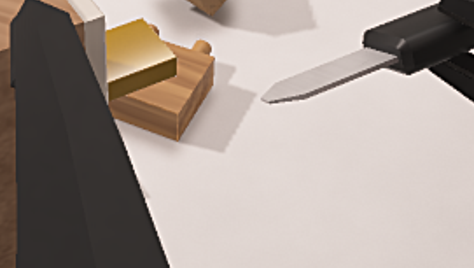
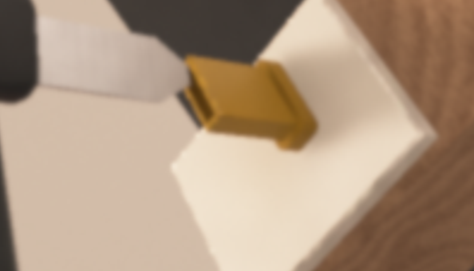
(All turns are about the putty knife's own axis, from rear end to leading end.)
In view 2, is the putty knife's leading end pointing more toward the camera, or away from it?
Away

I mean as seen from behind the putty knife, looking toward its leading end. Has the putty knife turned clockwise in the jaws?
Yes

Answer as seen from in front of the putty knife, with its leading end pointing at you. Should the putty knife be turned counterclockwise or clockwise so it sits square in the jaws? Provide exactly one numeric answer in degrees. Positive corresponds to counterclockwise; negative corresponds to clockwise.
-26

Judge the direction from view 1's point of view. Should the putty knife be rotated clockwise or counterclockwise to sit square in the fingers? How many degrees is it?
Clockwise, 26°

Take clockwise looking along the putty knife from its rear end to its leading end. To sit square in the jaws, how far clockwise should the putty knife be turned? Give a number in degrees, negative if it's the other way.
-26
